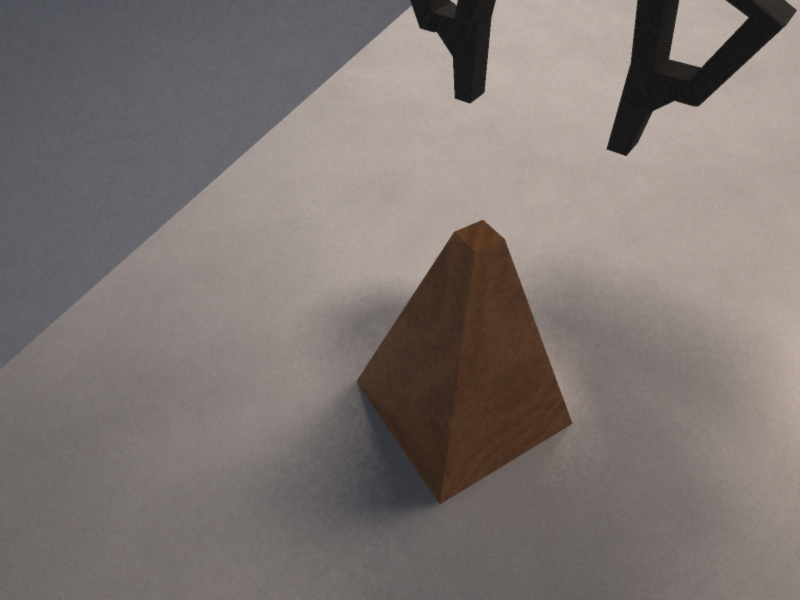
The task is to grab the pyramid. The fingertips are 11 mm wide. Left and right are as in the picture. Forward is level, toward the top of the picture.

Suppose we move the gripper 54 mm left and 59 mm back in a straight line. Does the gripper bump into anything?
Yes.
